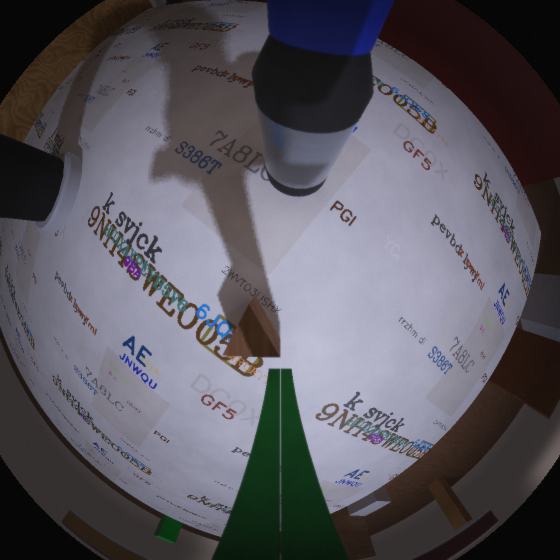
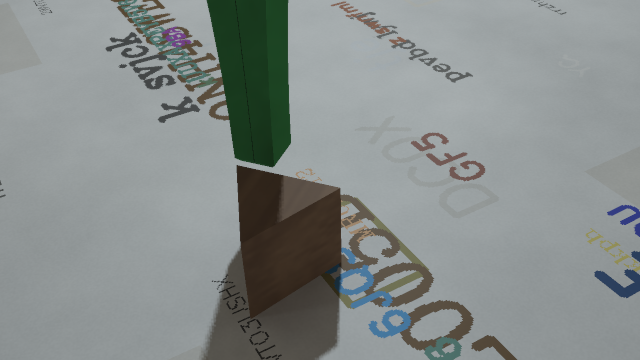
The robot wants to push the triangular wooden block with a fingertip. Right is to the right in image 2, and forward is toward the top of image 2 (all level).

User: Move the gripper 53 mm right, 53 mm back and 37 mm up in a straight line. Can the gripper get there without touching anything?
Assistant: Yes.
